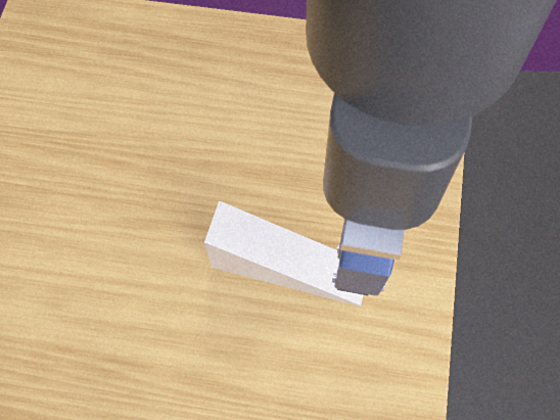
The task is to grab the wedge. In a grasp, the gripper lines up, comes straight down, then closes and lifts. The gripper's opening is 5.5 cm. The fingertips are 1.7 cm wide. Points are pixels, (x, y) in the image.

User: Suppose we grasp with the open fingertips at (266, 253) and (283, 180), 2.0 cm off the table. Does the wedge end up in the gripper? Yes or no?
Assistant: No
